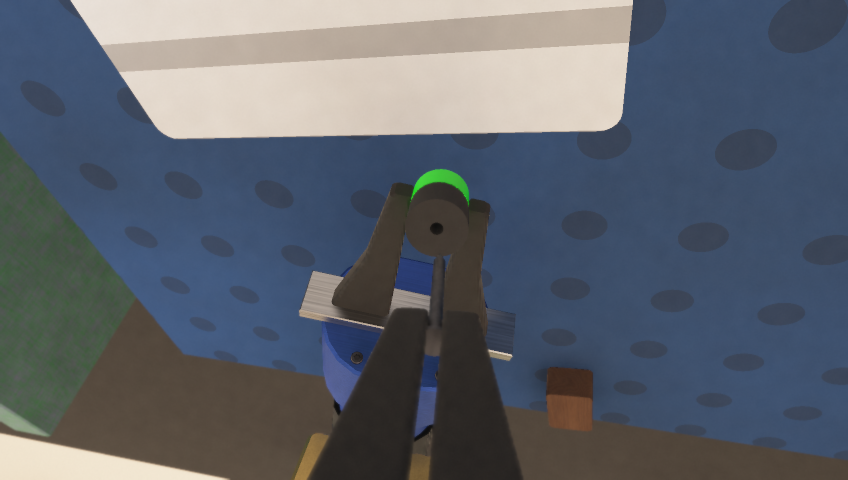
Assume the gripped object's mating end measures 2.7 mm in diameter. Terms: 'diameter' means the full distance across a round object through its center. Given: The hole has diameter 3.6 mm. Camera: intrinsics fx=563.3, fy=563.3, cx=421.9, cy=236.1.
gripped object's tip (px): (440, 254)
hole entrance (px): (436, 228)
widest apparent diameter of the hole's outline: 13 px
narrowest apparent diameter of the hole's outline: 12 px
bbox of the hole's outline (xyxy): [430, 222, 443, 234]
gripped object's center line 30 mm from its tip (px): (434, 329)
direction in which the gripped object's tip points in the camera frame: [0.06, -0.43, 0.90]
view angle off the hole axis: 25°
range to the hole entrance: 14.9 cm
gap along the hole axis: 20.8 mm
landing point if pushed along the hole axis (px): (444, 217)

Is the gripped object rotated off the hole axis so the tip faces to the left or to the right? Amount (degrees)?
left, 1°

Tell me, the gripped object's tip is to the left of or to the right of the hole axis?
right

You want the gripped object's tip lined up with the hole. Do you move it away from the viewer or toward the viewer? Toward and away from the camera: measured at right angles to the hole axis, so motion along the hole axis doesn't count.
away

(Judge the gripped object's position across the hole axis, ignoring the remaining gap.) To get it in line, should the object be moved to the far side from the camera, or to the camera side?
To the far side from the camera, 3.6 mm.
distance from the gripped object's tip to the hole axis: 3.9 mm
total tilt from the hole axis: 1°
